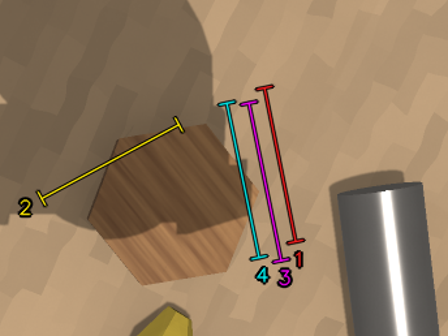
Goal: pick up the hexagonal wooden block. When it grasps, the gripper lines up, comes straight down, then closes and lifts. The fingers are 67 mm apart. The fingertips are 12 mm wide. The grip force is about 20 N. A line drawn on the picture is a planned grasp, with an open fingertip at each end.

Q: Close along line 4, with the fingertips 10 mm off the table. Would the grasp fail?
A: Yes
